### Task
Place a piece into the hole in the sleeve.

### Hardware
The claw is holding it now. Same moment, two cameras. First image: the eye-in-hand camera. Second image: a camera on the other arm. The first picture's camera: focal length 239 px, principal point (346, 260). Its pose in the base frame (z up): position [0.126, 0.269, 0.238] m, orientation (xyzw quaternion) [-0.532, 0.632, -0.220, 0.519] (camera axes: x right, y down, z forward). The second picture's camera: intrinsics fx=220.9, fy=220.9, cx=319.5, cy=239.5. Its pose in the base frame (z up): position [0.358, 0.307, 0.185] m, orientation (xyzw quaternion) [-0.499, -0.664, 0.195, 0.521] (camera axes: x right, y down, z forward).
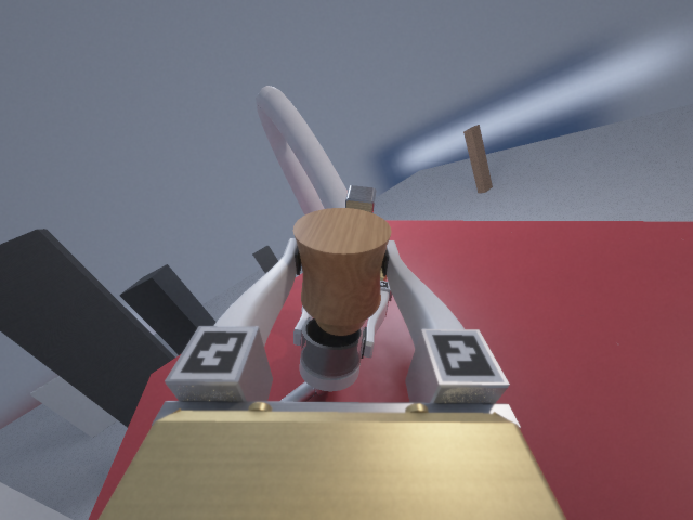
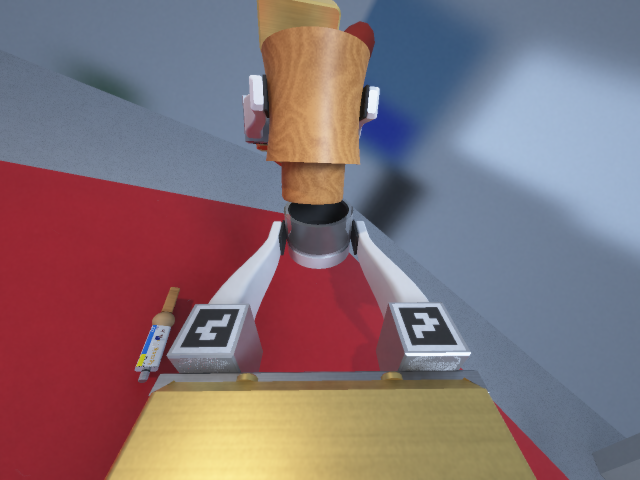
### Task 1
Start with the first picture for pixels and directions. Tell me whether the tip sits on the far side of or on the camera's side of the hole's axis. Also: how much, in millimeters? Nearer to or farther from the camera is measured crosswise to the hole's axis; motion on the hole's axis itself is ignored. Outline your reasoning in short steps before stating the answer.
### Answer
The first picture: tip at (340, 315), hole at (333, 329)
The second picture: tip at (312, 199), hole at (318, 208)
Let g be the gap along the axis, d the offset away from the first picture's camera, and s the offset to the right in the first picture
s ≈ 3.5 mm
In the first picture it looks 8.5 mm out along the axis: 0.83 g + 0.55 d - 0.01 s = 8.5
In the second picture it looks 4.7 mm out along the axis: 0.87 g - 0.48 d - 0.05 s = 4.7
Solving: g = 7.7 mm, d = 3.9 mm
=> 3.9 mm to the far side

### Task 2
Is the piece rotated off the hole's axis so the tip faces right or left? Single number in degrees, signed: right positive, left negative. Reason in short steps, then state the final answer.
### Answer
Tip at (340, 315)
50 mm back along its center line: (342, 248)
If it were straight, that would be at (349, 237)
The difference has a component of 6.4 px left
At about 1.86 px/mm, that's 6.4 / 1.86 = 3.4 mm
Its rear end leans asin(3.4 / 50) = 4° that way, so its tip points right
=> 4

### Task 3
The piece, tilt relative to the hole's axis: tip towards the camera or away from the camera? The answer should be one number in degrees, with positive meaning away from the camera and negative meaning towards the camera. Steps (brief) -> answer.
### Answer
If it were straight, the piece would be seen about 60° from end-on
It's seen about 42° from end-on
Its rear end leans 60 - 42 = 18° towards the camera, so its tip points away from the camera
=> 18

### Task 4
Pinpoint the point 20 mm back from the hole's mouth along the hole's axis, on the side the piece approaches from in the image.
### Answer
(336, 300)

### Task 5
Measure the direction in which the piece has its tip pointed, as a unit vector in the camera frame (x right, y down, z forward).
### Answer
[-0.03, 0.82, 0.57]

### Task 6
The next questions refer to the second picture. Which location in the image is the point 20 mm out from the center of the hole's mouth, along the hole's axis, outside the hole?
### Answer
(318, 173)

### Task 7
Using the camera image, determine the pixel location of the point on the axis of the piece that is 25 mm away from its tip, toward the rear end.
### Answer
(313, 148)

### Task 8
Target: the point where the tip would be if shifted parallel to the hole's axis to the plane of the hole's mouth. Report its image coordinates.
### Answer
(312, 211)

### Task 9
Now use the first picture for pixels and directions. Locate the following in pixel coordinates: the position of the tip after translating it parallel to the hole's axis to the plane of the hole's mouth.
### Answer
(339, 326)

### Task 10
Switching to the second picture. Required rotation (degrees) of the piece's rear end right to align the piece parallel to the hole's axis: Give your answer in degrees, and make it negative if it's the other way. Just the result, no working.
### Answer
-2

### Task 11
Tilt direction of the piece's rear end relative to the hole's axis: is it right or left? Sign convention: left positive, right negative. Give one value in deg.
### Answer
-2
